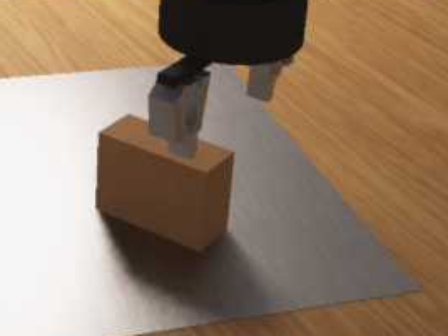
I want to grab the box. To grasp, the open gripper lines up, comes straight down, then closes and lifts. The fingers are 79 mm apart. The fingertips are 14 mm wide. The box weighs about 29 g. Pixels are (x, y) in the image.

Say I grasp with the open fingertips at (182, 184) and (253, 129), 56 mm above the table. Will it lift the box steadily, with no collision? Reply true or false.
false
